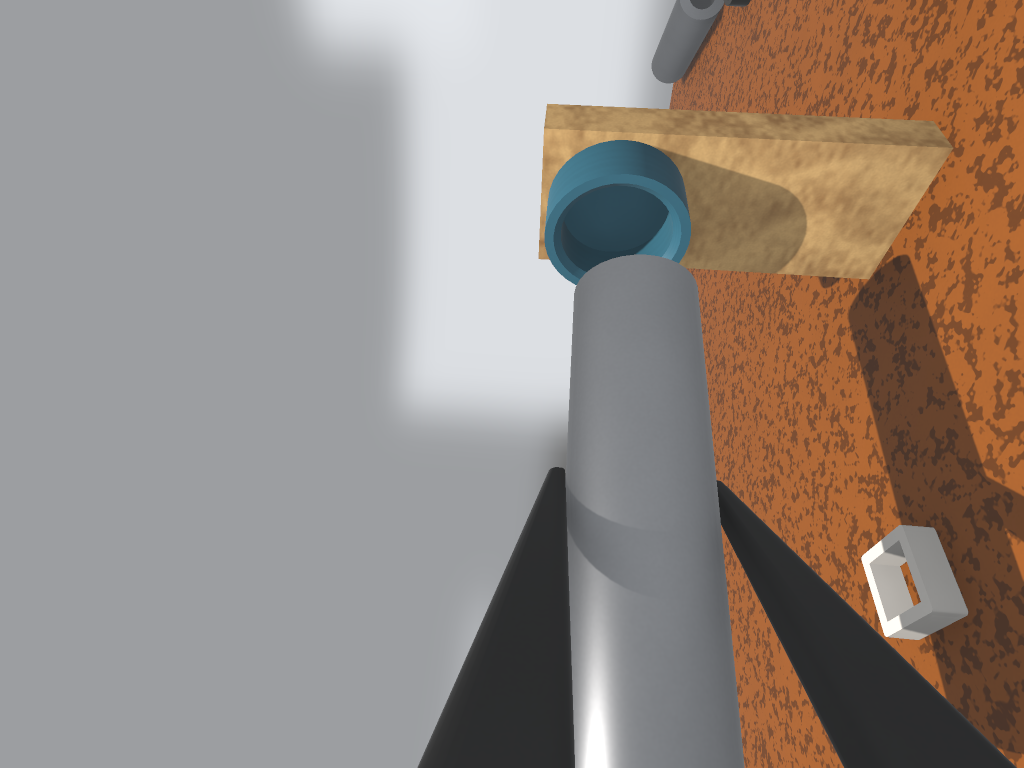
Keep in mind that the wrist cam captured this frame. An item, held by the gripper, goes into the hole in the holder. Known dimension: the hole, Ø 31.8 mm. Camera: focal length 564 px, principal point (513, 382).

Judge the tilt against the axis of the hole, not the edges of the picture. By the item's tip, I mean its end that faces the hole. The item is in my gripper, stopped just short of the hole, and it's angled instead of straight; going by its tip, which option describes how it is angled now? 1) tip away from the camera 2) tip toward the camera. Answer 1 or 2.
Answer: 2

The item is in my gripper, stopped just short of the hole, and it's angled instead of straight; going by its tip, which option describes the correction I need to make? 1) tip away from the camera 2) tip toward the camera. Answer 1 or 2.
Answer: 1

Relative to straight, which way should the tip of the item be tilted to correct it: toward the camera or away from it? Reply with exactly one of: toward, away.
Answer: away

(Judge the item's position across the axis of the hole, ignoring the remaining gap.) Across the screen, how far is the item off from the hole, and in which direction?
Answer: 4.2 mm to the right

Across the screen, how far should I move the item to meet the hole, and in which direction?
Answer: 4.2 mm to the left
